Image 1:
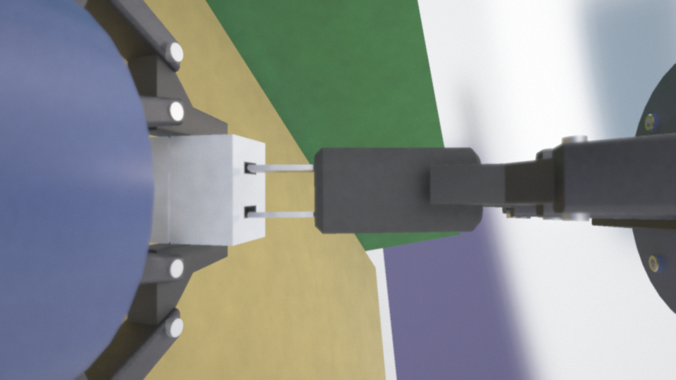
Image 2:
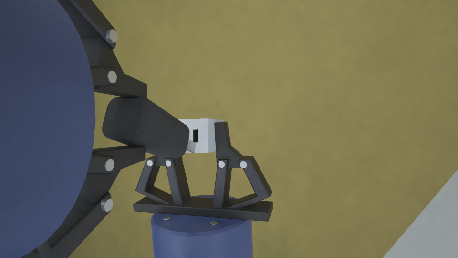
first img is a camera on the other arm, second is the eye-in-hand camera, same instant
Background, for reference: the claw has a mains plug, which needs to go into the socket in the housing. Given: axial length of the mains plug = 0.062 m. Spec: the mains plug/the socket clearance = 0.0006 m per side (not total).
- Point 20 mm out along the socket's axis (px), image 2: (171, 137)
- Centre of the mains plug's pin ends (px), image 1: (249, 191)
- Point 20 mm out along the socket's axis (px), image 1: (316, 190)
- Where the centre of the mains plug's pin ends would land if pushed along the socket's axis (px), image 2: (187, 147)
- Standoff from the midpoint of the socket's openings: 3.0 mm
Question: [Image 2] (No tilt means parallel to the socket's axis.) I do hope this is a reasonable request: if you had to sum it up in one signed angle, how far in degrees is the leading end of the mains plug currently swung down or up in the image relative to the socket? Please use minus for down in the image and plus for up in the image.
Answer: -17°
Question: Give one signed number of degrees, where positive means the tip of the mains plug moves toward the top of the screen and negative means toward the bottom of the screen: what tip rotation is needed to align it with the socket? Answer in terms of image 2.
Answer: 17
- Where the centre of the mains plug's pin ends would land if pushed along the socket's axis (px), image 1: (238, 191)
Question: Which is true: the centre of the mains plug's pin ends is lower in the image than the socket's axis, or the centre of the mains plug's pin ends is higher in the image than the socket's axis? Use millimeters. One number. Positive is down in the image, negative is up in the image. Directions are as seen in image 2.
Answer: 7.3
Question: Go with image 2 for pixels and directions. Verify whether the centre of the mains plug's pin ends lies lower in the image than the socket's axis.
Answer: Yes
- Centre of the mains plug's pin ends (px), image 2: (185, 147)
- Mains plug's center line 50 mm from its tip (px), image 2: (139, 124)
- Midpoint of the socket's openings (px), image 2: (186, 136)
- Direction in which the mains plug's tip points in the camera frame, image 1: [-1.00, 0.01, -0.07]
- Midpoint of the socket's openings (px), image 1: (250, 190)
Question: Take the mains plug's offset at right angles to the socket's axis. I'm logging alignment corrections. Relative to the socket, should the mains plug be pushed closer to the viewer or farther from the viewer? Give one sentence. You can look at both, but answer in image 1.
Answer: It should be pushed farther from the viewer.
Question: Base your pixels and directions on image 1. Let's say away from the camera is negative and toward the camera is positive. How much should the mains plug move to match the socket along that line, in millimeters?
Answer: -7.3 mm
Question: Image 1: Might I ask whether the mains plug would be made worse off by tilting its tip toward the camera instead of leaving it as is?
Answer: Yes
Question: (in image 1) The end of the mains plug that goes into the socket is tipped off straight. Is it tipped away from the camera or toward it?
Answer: toward
